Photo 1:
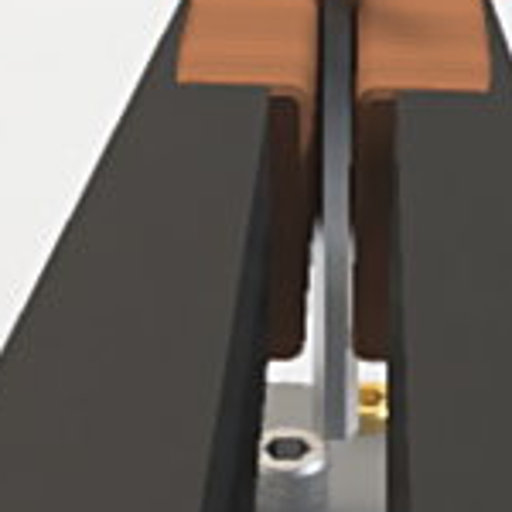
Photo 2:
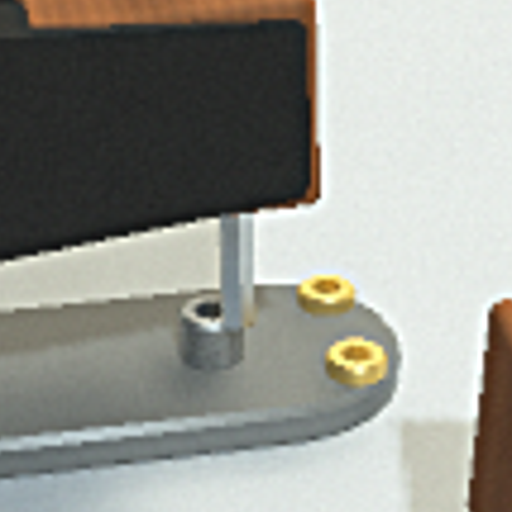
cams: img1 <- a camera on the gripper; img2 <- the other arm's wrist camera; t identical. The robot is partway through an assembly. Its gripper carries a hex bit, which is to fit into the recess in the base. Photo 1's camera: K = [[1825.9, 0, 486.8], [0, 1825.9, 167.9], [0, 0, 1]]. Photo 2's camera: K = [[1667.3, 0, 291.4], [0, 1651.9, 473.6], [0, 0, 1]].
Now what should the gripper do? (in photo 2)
Shift the hex bit 2 mm left and 3 mm away from the camera. Then slide it straight in.
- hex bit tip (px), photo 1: (335, 431)
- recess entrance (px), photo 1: (287, 448)
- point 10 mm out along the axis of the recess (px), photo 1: (288, 320)
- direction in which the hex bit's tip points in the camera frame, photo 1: [-0.04, 0.91, 0.40]
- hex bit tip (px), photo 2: (238, 323)
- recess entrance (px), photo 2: (210, 309)
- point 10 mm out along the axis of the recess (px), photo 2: (207, 211)
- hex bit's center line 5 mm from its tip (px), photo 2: (236, 274)
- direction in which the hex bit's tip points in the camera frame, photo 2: [0.01, 0.82, 0.58]
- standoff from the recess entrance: 0 mm
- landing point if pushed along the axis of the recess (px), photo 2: (238, 325)
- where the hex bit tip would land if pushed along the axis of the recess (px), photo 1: (335, 433)
